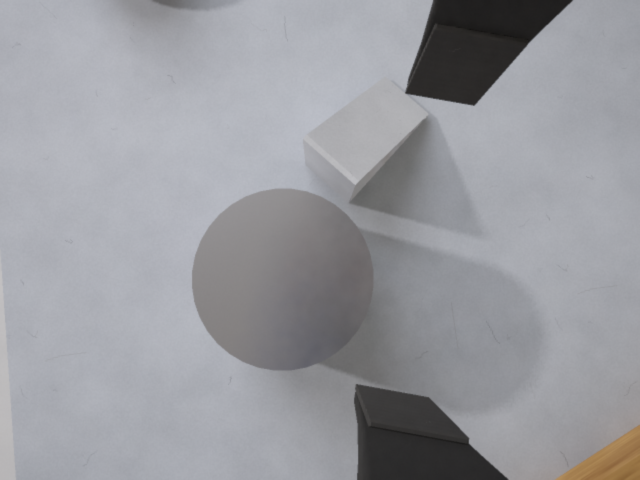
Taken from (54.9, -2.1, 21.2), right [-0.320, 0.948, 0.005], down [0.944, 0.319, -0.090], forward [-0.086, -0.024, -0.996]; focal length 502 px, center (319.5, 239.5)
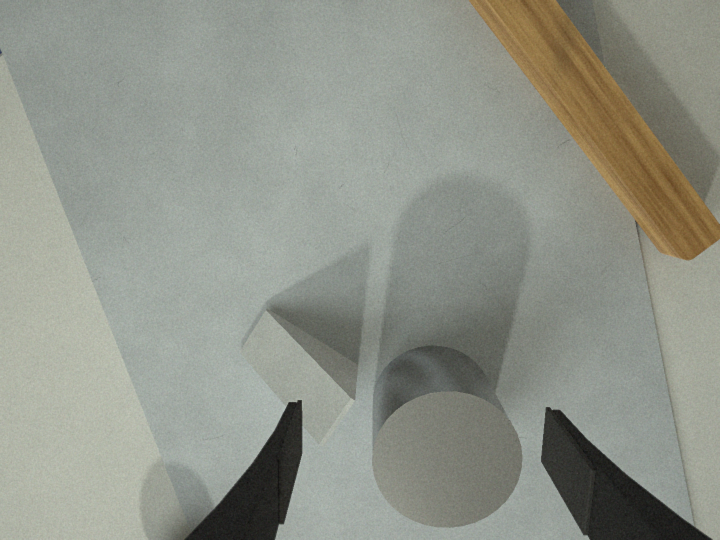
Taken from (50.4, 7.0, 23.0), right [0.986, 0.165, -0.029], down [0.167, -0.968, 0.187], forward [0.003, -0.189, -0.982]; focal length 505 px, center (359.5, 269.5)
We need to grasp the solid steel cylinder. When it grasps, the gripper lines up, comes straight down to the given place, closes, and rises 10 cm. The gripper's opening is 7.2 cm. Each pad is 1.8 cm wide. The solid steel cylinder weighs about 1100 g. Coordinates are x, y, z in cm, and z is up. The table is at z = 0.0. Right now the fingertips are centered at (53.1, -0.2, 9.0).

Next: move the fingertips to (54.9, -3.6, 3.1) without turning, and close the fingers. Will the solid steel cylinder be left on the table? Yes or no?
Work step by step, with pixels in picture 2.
Open fingertips: (351, 439) and (520, 444)
Their height above the table: 3.1 cm
Way in: clear.
The fingers overlap it by 2.0 cm from their tips.
Width at the pads: 5.7 cm
Once gripped, the pads press on it head-on.
Weight: about 1100 g
Center of mass: (438, 428), 0.4 cm horizontally from the middle of where it's gripped
The pads can hold that.
Answer: No
